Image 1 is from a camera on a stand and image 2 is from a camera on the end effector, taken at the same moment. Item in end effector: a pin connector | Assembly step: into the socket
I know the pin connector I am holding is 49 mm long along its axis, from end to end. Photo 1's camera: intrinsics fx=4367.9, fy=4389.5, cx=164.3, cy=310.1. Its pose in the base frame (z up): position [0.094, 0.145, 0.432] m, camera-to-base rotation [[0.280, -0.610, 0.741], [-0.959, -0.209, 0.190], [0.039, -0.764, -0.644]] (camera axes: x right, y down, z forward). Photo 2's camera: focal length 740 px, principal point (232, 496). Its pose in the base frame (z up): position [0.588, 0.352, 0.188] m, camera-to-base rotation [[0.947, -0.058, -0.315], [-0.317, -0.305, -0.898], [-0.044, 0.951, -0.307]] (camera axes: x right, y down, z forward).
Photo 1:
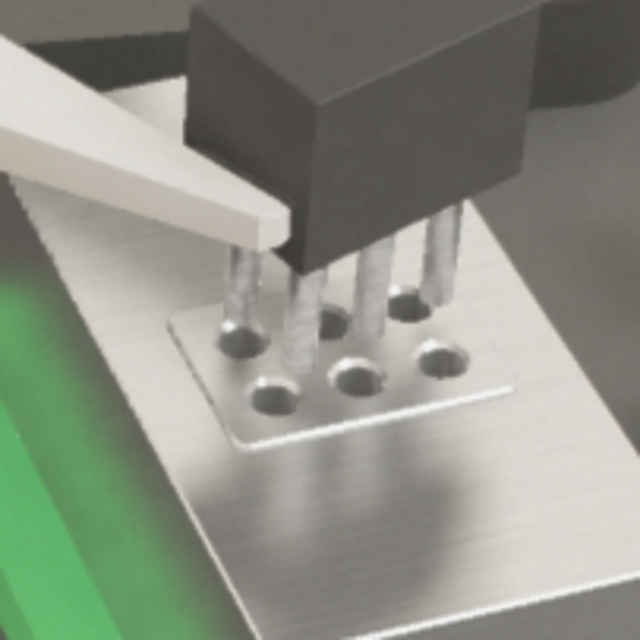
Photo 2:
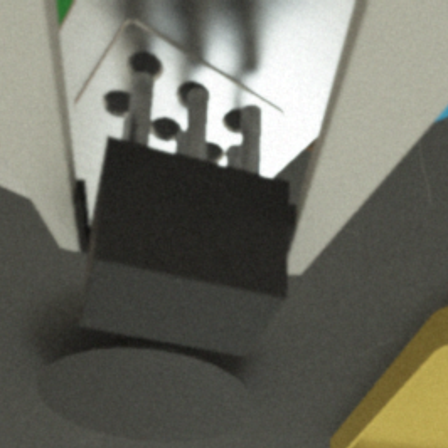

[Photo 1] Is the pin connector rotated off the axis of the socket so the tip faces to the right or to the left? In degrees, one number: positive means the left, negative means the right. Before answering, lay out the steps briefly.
Tip at (338, 304)
30 mm back along its center line: (355, 125)
If it were straight, that would be at (353, 126)
The difference has a component of 1.5 px to the right
At about 7.76 px/mm, that's 1.5 / 7.76 = 0.2 mm
Its back end leans asin(0.2 / 30) = 0° that way
Answer: 0

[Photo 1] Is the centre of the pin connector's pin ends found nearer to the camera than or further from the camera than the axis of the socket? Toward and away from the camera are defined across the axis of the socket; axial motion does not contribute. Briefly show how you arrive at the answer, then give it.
Photo 1: tip at (338, 304), socket at (341, 349)
Photo 2: tip at (192, 117), socket at (179, 113)
Let g be the gap along the axis, d the offset away from photo 1's camera, and s the offset to the right in photo 1
s ≈ -0.8 mm
In photo 1 it looks 5.9 mm out along the axis: 0.76 g + 0.65 d = 5.9
In photo 2 it looks 0.6 mm out along the axis: 0.71 g - 0.43 d + 0.56 s = 0.6
Solving: g = 4.1 mm, d = 4.3 mm
Answer: Further

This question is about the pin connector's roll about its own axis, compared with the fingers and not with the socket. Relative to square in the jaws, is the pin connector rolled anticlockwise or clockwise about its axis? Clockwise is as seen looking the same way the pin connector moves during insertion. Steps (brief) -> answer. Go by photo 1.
Across its tip, its midline runs from (259, 343) to (416, 267)
Square in the fingers, that would run from (273, 352) to (402, 258)
So it's rolled about 11° clockwise
Answer: Clockwise

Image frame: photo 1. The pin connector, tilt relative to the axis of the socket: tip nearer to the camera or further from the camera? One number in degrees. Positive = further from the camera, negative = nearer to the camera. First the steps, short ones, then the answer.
If it were straight, the pin connector would be seen about 50° from end-on
It's seen about 50° from end-on
Its back end leans 50 - 50 = 0°
Answer: 0

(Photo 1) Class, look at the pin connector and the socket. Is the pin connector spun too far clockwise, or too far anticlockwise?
anticlockwise

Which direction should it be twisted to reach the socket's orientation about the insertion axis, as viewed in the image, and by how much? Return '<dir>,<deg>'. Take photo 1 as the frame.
clockwise,18
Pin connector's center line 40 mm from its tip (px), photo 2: (181, 273)
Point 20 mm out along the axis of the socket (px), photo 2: (173, 185)
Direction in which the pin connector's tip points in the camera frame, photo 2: [0.04, -0.95, 0.30]
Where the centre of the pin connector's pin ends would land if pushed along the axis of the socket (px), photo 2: (193, 103)
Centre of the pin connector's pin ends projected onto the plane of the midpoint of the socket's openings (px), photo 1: (336, 328)

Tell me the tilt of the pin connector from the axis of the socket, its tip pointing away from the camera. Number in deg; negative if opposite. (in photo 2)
0
